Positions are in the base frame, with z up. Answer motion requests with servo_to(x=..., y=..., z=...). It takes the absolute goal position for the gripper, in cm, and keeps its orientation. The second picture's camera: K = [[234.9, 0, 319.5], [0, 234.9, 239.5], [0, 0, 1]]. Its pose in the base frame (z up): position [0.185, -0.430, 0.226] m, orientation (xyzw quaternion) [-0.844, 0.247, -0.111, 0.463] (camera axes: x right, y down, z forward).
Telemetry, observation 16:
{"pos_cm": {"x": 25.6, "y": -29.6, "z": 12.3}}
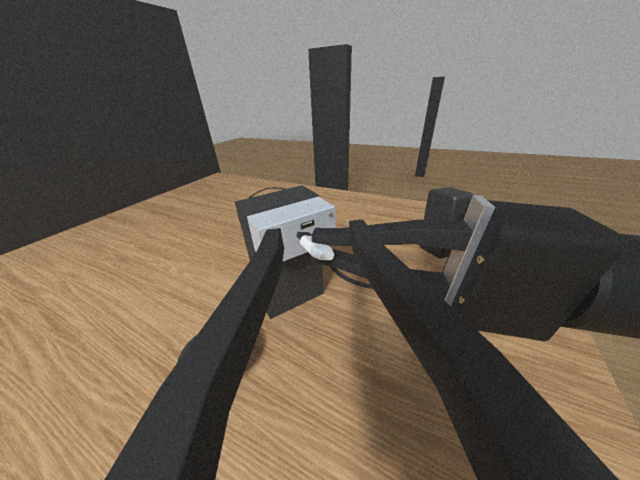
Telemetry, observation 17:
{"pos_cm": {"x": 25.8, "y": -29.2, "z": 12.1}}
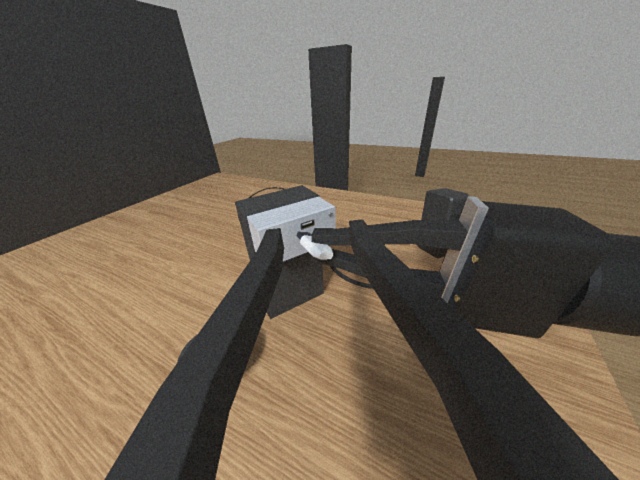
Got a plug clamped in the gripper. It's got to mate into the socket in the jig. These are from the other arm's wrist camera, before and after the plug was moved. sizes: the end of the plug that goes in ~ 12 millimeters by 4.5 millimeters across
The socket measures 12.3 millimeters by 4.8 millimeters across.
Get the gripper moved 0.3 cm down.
servo_to(x=25.8, y=-29.2, z=11.8)
